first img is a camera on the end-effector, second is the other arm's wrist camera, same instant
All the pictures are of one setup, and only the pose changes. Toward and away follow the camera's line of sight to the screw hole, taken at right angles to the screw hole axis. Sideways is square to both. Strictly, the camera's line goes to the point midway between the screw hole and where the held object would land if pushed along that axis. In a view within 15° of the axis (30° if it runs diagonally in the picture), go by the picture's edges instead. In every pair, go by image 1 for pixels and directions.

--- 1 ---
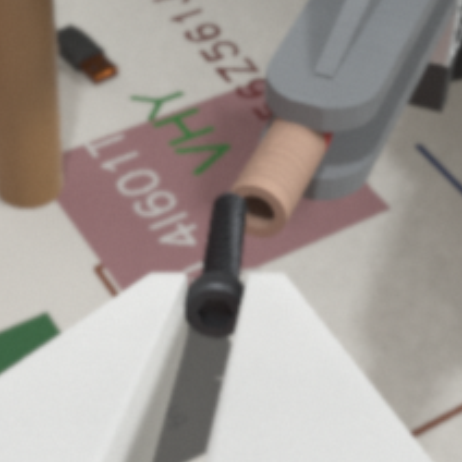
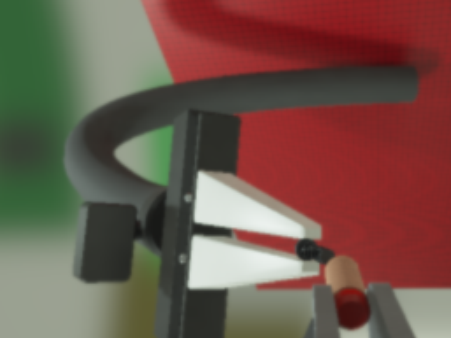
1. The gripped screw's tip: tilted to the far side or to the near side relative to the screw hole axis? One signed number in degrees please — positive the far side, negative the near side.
18
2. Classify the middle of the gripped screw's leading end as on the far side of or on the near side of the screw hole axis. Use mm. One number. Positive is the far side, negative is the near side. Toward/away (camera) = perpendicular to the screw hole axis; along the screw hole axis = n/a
-2.5
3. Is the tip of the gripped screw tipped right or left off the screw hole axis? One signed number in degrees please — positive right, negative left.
-11
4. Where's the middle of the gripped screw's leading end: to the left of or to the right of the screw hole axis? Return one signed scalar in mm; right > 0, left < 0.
-3.5
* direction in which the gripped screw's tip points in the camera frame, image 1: [0.00, -0.41, 0.91]

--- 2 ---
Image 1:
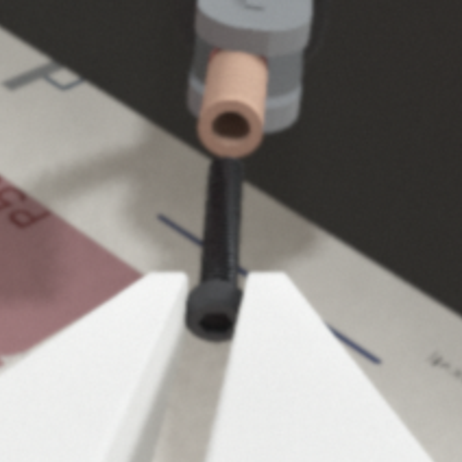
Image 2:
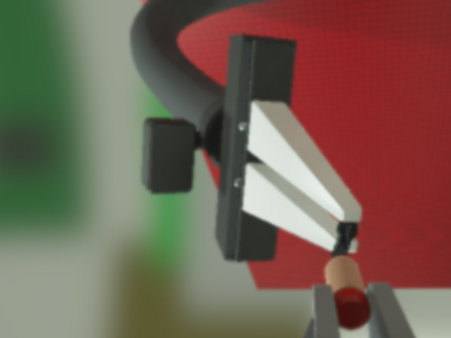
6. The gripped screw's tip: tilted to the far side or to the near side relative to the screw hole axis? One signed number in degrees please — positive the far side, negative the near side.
-12
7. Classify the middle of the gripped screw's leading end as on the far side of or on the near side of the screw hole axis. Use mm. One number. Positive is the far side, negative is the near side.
0.2
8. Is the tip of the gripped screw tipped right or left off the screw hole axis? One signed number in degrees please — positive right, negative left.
-2
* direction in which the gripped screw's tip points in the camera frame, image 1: [-0.01, -0.65, 0.76]

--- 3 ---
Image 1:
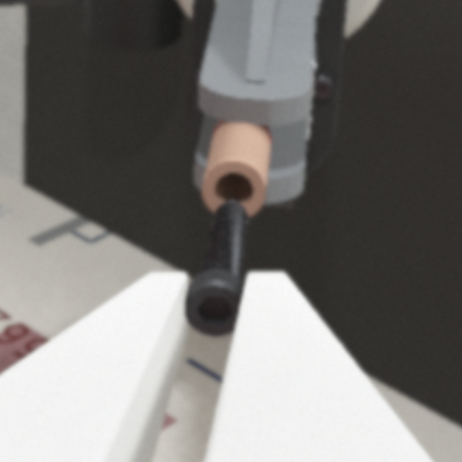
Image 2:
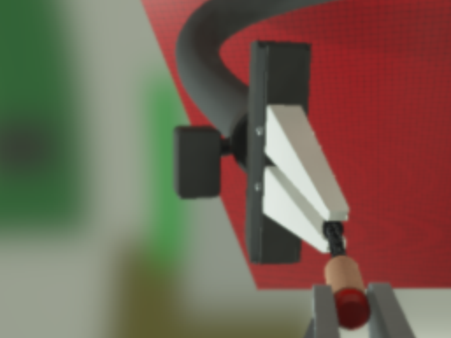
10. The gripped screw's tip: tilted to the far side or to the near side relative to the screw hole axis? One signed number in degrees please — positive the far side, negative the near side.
0
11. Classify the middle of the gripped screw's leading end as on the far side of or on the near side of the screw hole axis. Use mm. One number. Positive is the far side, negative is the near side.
0.2
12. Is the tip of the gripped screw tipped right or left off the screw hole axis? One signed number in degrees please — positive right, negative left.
0
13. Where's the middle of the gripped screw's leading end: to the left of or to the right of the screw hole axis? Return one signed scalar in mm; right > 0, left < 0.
0.2
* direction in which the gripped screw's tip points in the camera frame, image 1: [0.01, -0.36, 0.93]

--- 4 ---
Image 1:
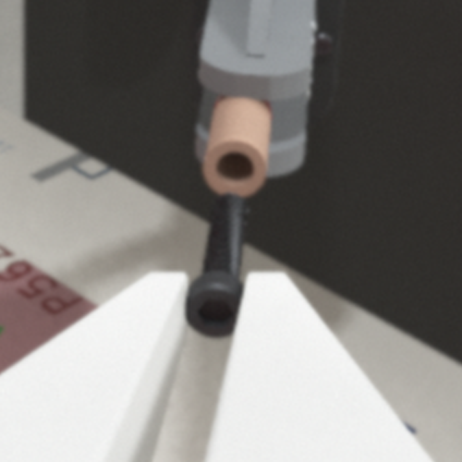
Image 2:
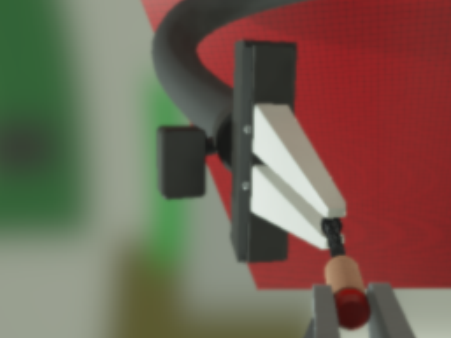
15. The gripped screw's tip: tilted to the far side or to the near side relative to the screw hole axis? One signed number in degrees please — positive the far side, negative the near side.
0
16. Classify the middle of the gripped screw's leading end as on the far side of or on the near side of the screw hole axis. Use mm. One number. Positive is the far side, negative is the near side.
0.0
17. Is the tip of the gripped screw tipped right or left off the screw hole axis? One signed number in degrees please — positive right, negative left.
0
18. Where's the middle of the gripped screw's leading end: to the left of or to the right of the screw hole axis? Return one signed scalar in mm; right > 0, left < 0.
0.0
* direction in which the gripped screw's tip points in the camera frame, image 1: [0.00, -0.41, 0.91]

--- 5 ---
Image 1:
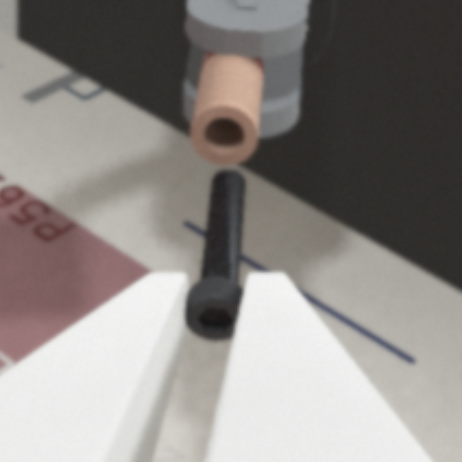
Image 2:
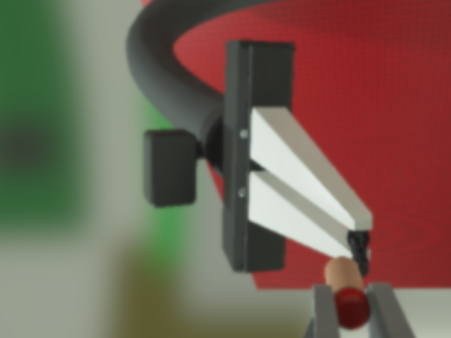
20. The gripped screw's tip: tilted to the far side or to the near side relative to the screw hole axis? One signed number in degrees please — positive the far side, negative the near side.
-6
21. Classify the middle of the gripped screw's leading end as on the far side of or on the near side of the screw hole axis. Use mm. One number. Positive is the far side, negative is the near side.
5.5
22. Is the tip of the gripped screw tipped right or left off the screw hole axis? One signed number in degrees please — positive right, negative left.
-1
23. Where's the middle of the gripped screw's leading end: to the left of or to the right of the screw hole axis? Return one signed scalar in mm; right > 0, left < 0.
1.5
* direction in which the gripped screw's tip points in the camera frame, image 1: [0.00, -0.57, 0.82]

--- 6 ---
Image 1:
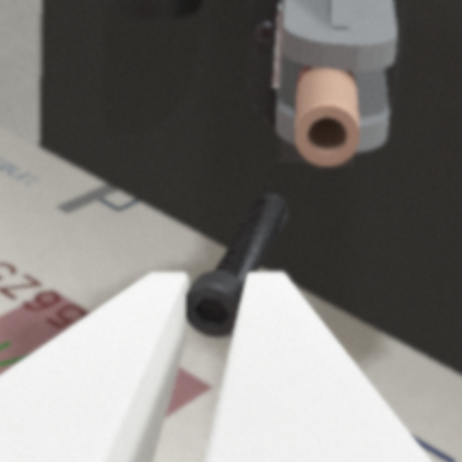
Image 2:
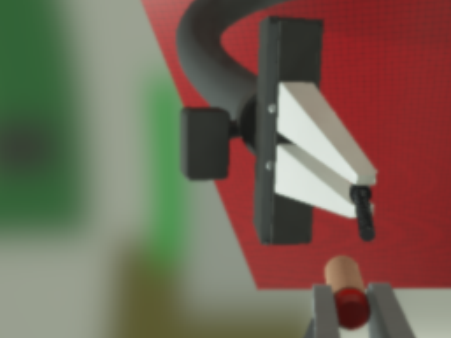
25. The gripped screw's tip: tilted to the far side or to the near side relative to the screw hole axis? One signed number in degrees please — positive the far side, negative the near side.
-3
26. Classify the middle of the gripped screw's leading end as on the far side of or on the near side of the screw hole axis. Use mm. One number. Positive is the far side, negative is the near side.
8.1
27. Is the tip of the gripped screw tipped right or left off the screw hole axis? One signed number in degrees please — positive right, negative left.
12
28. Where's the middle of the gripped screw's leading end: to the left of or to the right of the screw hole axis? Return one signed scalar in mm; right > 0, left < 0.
-7.5
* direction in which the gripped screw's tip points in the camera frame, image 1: [0.21, -0.40, 0.89]
